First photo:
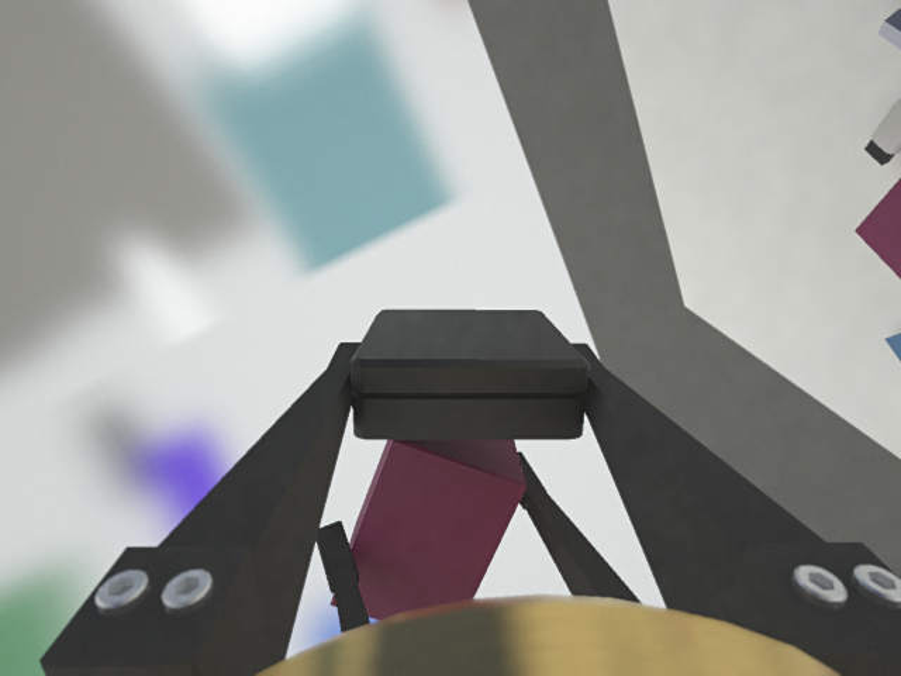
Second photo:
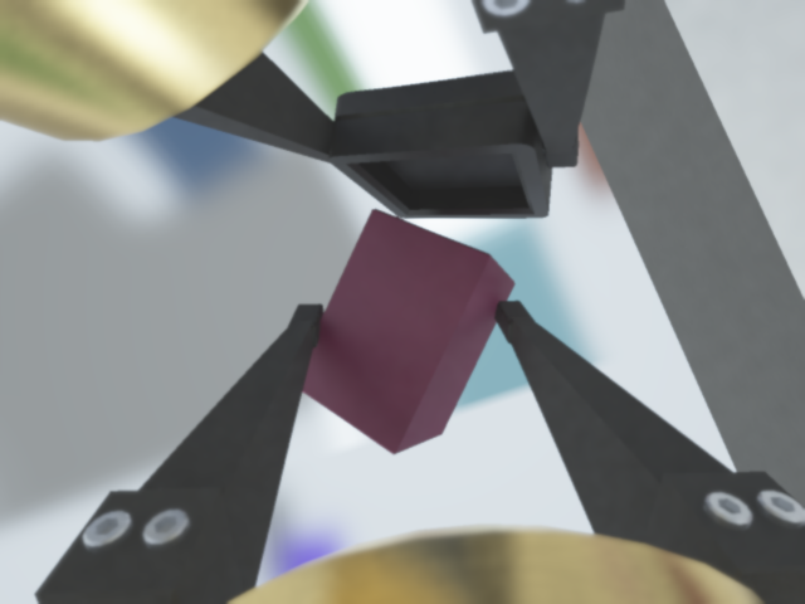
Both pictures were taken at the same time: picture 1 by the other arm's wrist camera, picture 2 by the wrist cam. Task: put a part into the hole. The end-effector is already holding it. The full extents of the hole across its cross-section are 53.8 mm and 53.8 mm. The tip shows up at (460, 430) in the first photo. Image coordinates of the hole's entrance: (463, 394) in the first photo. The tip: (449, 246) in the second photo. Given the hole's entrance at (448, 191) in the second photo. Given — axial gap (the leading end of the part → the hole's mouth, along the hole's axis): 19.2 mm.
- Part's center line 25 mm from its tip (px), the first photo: (438, 483)
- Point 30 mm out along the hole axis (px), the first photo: (462, 468)
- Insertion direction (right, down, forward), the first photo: [0.01, -0.96, -0.27]
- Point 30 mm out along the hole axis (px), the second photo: (440, 268)
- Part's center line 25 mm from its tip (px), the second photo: (422, 303)
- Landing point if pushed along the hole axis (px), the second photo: (454, 200)
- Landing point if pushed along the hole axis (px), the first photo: (461, 384)
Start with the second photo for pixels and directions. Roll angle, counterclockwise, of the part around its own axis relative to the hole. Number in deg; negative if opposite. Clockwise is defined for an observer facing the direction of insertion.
2
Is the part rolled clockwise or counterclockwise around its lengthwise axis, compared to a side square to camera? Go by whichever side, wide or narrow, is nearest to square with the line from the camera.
Counterclockwise
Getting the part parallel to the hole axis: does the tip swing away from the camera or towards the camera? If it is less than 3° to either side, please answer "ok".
Away
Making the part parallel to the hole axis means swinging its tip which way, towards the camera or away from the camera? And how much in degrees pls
6° away
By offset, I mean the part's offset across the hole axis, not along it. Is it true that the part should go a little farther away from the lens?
No
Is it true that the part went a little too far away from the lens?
Yes
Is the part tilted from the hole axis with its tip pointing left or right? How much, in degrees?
19° right
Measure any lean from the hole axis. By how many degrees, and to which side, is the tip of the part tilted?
19° to the right
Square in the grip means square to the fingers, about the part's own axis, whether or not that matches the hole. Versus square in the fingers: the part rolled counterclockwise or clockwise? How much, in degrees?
29° counterclockwise
